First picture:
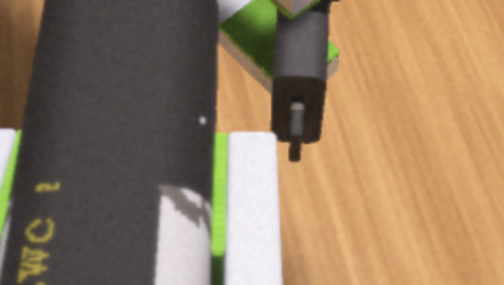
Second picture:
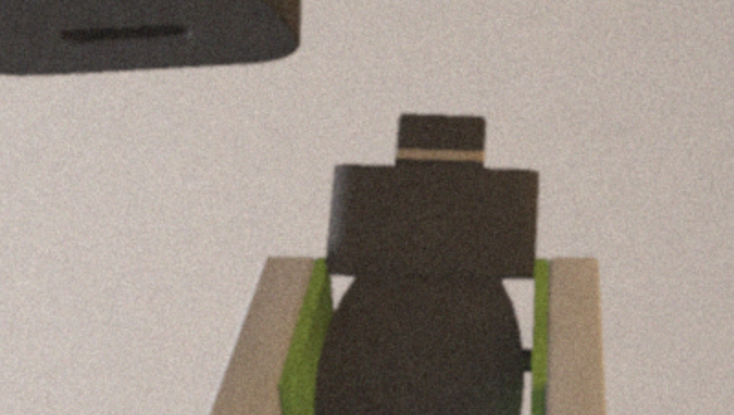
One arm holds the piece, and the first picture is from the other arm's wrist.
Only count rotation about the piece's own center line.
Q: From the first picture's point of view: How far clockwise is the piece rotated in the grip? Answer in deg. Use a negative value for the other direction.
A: 0.1
